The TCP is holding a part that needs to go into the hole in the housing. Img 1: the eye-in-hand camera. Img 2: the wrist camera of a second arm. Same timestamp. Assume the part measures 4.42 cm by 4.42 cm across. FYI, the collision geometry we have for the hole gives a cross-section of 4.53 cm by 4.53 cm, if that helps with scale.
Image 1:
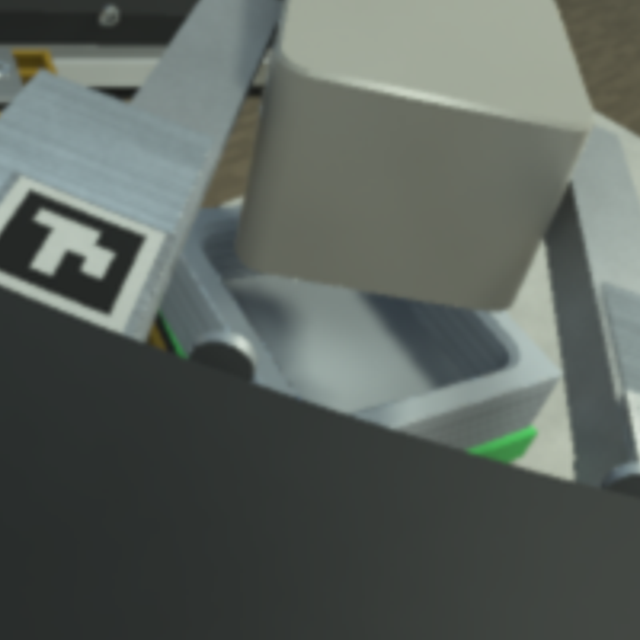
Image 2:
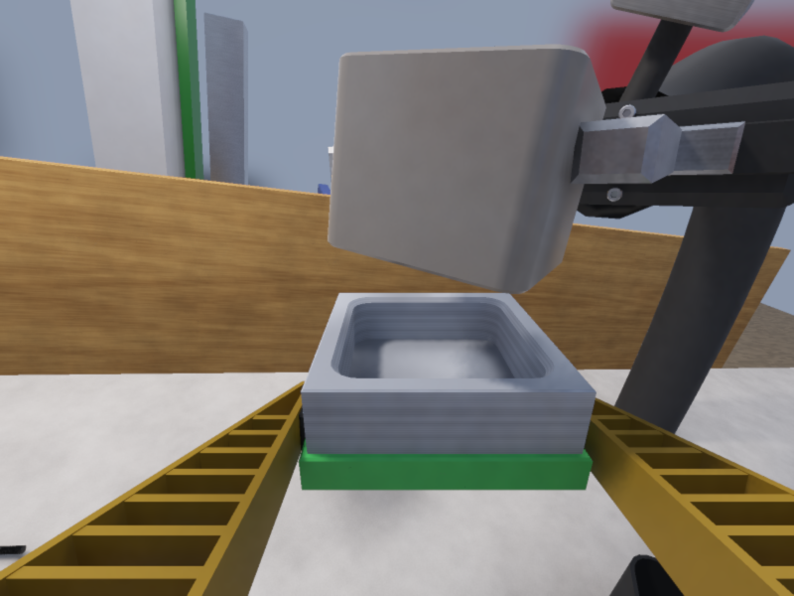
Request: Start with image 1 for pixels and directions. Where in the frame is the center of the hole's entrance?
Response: [359, 296]

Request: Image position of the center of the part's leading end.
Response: [377, 204]

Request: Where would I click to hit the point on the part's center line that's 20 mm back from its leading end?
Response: [407, 106]

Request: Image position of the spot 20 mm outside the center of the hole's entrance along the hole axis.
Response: [397, 209]

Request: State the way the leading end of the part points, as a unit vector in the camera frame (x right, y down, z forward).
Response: [-0.26, 0.82, 0.51]

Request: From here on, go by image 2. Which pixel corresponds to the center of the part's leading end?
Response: [451, 253]

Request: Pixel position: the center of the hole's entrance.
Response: [433, 328]

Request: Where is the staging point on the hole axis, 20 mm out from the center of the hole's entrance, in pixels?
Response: [436, 252]

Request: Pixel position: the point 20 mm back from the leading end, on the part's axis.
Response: [467, 164]

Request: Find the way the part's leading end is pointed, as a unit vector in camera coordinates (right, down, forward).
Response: [-0.12, 0.93, 0.34]

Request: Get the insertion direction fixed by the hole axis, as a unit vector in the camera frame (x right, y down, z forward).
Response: [0.00, 0.93, 0.36]

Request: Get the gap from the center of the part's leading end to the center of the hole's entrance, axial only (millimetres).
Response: 20

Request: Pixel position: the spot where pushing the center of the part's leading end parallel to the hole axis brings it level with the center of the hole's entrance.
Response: [446, 330]

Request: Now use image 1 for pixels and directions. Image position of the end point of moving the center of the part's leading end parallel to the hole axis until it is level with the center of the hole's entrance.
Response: [340, 293]

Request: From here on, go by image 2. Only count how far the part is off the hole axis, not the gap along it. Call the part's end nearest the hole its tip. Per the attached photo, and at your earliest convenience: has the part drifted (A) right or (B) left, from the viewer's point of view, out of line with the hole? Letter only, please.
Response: A

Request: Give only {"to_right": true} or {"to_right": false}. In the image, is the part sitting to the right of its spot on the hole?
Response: {"to_right": true}

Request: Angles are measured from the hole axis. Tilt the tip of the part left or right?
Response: Right

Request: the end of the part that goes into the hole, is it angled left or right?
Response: left

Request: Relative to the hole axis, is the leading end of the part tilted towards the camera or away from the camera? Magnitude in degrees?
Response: 2° towards

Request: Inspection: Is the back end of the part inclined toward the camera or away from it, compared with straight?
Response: The back end is inclined 2° away from the camera.

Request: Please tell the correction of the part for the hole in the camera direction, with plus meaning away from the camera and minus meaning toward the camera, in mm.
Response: +1 mm

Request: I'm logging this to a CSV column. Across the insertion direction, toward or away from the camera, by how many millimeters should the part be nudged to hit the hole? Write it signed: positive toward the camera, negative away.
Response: -1

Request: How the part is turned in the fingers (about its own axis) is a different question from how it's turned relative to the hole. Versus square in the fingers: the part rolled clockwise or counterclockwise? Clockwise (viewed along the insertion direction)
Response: Counterclockwise

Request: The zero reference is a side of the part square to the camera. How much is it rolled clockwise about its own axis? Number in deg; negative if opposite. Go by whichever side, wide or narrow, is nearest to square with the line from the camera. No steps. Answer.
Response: 22

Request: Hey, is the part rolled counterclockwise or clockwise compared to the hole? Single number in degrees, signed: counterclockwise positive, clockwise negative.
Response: -32

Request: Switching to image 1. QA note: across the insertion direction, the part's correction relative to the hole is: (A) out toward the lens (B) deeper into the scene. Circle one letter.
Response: B

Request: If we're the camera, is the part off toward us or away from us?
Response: toward us
